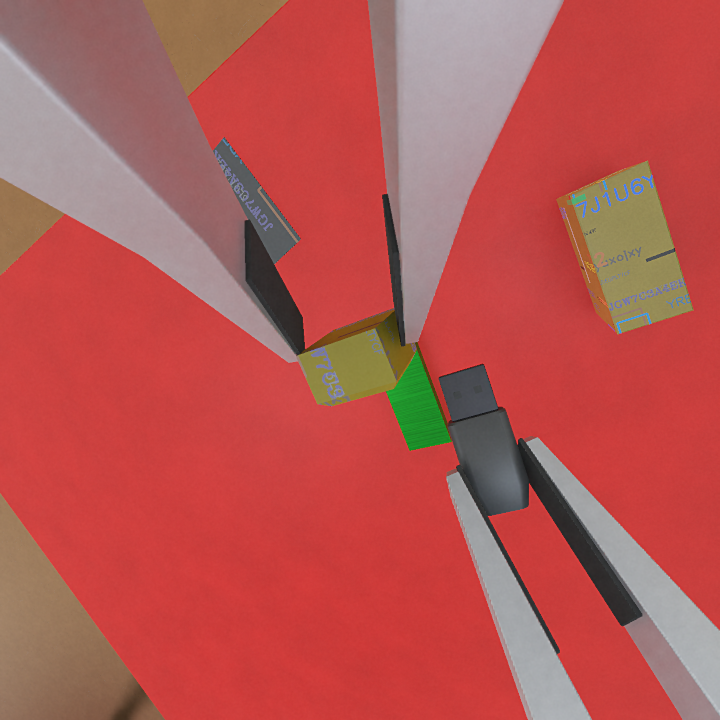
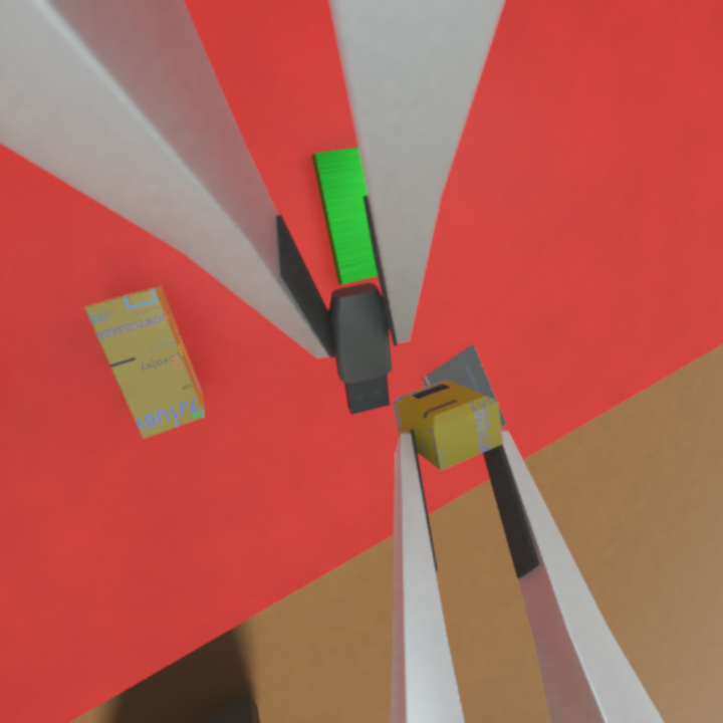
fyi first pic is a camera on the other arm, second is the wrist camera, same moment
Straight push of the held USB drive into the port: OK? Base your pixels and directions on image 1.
Not yet. Tilt the held USB drive's back end 3.7° right and 14.7° to the far side, pivoting on its leading end. Roll it 9.8° counterclockwise, as seen from its back end. Move the held USB drive 21.0 mm left and 10.5 mm to the far side. Then push it straight in.
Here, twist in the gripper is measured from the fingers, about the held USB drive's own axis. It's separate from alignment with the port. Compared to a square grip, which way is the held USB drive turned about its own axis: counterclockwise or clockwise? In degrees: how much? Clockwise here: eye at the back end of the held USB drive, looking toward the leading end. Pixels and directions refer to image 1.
Counterclockwise, 14.4°
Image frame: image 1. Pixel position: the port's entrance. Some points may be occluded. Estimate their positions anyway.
(379, 375)
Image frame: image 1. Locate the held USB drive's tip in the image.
(460, 370)
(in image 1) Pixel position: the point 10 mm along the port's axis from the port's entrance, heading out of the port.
(392, 405)
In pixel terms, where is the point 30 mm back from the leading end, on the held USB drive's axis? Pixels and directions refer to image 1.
(497, 482)
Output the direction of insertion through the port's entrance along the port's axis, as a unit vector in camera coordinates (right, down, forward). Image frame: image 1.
[-0.38, -0.91, -0.19]
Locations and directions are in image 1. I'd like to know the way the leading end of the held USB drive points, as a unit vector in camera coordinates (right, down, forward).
[-0.30, -0.95, 0.06]
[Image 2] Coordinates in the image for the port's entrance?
(430, 391)
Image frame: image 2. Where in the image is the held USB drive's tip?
(368, 406)
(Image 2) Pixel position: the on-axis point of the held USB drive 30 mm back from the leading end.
(357, 314)
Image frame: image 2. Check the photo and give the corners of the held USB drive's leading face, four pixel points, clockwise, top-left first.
(347, 407), (385, 397), (390, 405), (351, 415)
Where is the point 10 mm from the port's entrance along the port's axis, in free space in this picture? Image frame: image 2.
(425, 362)
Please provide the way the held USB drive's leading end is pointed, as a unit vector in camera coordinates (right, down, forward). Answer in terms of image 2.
[0.11, 0.85, 0.51]
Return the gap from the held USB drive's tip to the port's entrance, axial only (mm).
4.0 mm
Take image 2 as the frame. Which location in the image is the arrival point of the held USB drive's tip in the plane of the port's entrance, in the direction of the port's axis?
(371, 418)
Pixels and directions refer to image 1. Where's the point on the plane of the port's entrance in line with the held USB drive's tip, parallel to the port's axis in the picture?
(455, 356)
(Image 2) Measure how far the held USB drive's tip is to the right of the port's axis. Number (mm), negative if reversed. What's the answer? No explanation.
-19.6
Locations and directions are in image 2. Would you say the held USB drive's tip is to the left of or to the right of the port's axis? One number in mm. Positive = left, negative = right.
19.6
